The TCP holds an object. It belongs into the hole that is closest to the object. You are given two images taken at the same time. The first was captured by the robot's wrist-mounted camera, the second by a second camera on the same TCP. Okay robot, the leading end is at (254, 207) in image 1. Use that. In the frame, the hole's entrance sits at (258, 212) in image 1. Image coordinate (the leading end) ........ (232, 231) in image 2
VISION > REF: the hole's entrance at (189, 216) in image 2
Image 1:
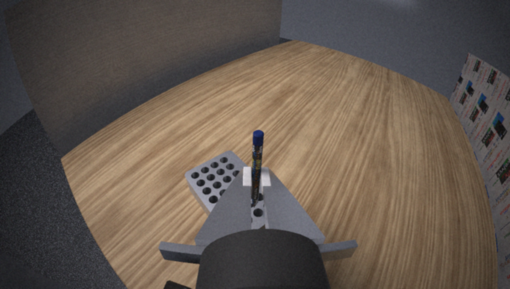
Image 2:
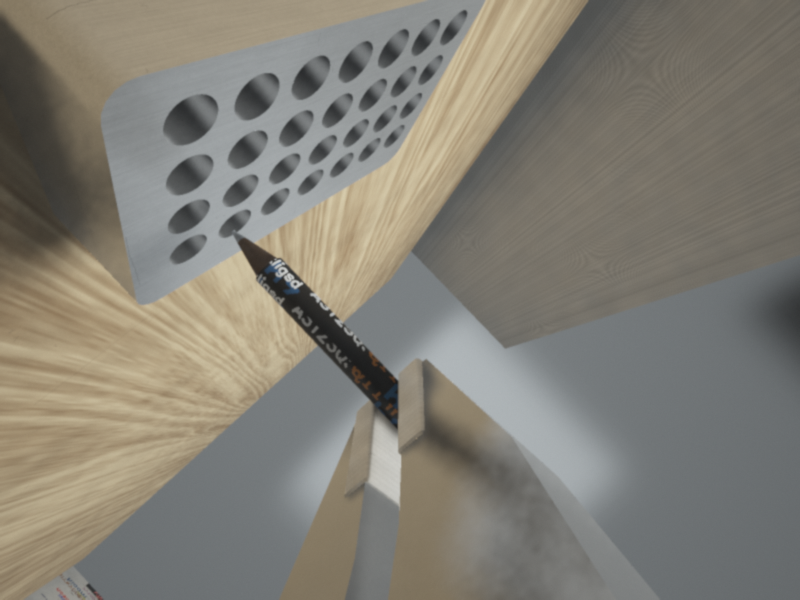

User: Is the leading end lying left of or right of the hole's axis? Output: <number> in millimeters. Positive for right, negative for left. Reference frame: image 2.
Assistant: 5.0
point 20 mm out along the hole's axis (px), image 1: (259, 203)
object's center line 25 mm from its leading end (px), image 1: (254, 194)
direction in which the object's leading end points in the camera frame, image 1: [-0.03, 0.74, 0.67]
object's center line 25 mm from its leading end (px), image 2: (304, 306)
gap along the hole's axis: 9.7 mm
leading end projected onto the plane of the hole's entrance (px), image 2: (205, 202)
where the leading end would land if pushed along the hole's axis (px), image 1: (253, 211)
